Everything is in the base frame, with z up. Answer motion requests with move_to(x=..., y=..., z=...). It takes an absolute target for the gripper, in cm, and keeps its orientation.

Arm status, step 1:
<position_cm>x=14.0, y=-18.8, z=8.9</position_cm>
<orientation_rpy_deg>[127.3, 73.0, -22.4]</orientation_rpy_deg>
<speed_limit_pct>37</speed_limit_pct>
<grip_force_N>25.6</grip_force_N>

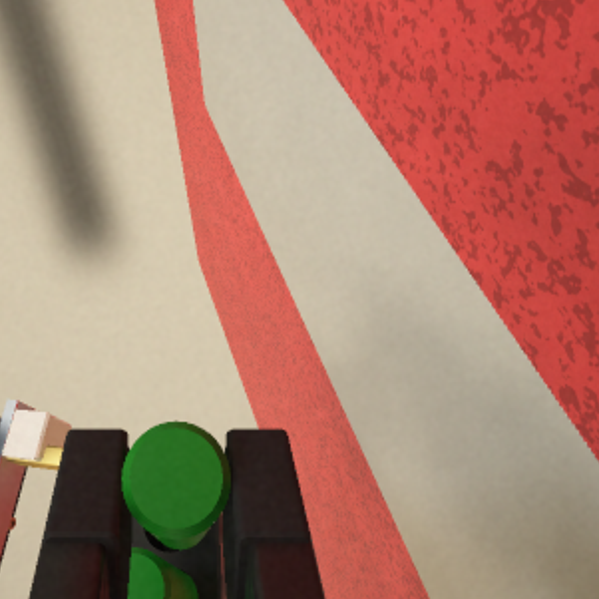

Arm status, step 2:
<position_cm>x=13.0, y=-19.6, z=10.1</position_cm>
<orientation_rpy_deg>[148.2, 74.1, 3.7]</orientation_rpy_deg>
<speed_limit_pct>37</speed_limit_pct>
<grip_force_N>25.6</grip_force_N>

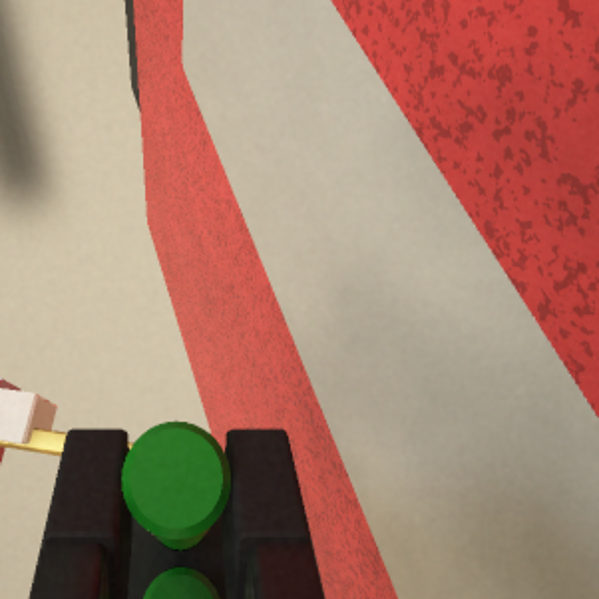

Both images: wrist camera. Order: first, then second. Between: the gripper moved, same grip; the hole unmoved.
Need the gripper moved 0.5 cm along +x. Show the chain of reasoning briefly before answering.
Now at x=13.0, y=-19.6, z=10.1
Move by x=0.5, y=0.0, z=0.0
x: 13.0 + 0.5 = 13.5
y: -19.6 + 0.0 = -19.6
z: 10.1 + 0.0 = 10.1
=> move_to(x=13.5, y=-19.6, z=10.1)

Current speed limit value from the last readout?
37%
